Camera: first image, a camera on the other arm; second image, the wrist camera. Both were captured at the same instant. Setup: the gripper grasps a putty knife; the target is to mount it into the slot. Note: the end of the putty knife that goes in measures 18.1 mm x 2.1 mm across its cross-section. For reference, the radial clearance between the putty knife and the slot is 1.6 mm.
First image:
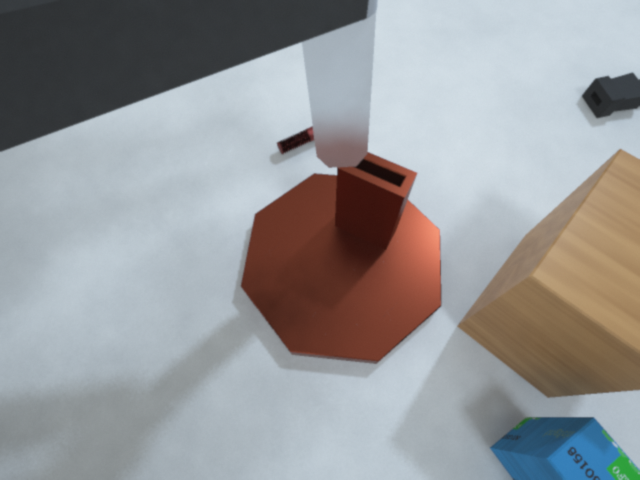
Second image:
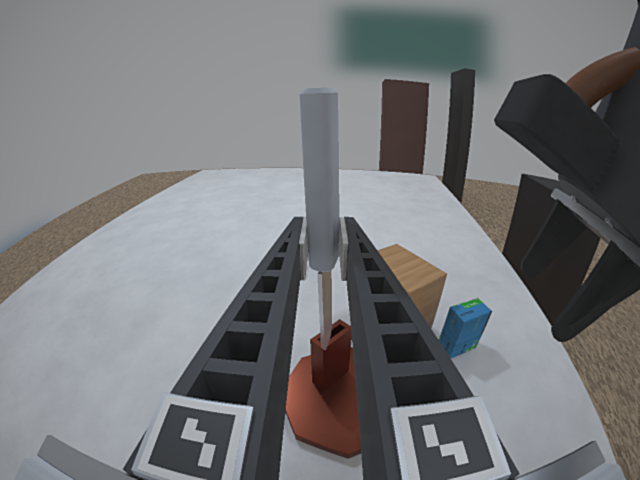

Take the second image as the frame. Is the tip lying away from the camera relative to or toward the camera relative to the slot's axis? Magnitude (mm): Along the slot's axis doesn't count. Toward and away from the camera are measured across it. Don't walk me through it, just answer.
13.2 mm toward
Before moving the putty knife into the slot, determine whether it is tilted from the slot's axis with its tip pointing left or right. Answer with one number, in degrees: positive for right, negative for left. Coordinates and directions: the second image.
1
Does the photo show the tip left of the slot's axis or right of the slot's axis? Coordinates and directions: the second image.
left
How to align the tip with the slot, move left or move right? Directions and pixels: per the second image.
right
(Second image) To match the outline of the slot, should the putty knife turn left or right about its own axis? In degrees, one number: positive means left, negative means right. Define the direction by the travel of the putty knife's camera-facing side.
30
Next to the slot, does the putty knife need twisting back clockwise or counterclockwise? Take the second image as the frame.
clockwise
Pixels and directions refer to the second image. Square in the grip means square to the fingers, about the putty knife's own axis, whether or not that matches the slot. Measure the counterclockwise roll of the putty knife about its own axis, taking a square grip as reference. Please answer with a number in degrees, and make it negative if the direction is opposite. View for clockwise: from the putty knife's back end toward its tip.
-15
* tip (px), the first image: (342,165)
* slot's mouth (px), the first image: (377,170)
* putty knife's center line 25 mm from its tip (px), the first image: (340,119)
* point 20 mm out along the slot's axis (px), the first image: (384,136)
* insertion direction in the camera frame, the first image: [0.02, 0.41, 0.91]
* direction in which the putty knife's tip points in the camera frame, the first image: [0.07, 0.42, 0.91]
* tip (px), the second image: (327,343)
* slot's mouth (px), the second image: (331,333)
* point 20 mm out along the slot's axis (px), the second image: (332,310)
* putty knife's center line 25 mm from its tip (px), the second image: (326,316)
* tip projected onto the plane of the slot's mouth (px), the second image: (326,347)
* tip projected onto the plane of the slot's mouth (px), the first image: (341,171)
